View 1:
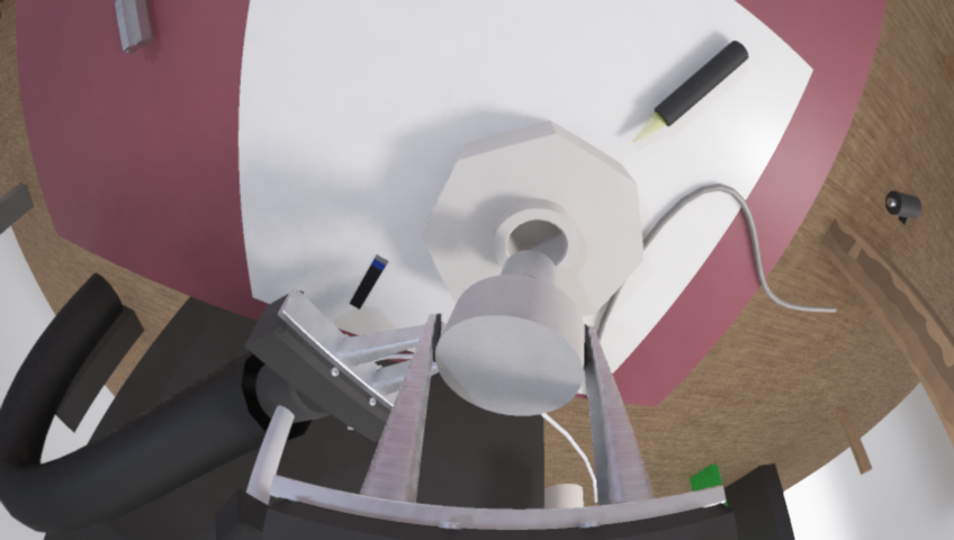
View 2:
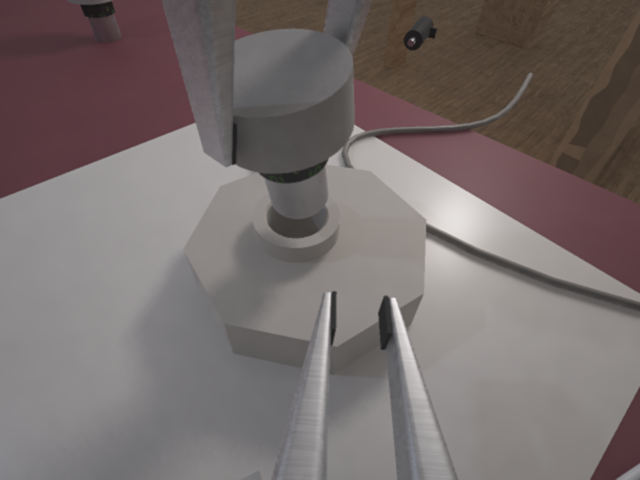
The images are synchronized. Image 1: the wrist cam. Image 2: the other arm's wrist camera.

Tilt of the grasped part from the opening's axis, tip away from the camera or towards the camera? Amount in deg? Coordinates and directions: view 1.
Away, 4.4°
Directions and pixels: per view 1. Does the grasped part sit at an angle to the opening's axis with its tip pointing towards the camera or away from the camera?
Away
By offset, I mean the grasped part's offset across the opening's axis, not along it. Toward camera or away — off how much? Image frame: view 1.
3.7 mm away from the camera.
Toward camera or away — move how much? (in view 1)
3.7 mm toward the camera.
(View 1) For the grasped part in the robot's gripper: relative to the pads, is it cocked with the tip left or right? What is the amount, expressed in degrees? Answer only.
Right, 12.3°
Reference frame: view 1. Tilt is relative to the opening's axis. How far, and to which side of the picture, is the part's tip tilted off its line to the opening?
8.0° to the right
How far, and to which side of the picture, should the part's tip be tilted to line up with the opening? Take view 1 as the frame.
8.0° to the left
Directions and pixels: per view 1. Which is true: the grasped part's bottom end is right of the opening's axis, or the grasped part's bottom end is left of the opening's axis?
Left
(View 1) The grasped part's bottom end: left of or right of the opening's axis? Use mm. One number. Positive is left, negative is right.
3.7
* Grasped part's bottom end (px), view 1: (530,272)
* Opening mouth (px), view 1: (536,246)
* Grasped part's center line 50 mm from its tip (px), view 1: (511,354)
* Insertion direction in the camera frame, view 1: [0.09, -0.60, 0.80]
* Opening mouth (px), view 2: (296,214)
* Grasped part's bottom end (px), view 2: (300,197)
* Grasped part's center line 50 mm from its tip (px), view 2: (278,93)
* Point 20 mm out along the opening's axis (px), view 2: (295,181)
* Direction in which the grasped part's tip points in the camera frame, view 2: [0.10, 0.58, 0.81]
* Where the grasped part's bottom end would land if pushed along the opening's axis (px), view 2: (300,222)
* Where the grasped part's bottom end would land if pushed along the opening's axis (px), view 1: (529,254)
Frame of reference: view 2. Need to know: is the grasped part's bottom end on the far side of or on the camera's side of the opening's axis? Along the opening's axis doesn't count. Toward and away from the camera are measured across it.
Camera's side
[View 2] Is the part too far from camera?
No
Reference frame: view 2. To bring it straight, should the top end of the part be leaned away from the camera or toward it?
Lean it 5.4 degrees away from the camera.
